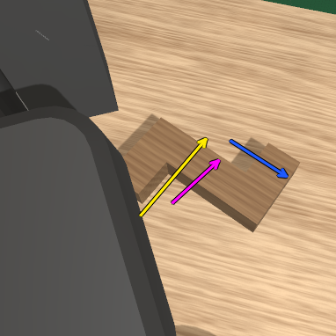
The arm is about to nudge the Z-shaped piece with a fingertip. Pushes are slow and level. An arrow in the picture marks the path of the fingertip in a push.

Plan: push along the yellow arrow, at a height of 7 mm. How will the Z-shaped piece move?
It slides, and turns clockwise by about 40° (seen from above).
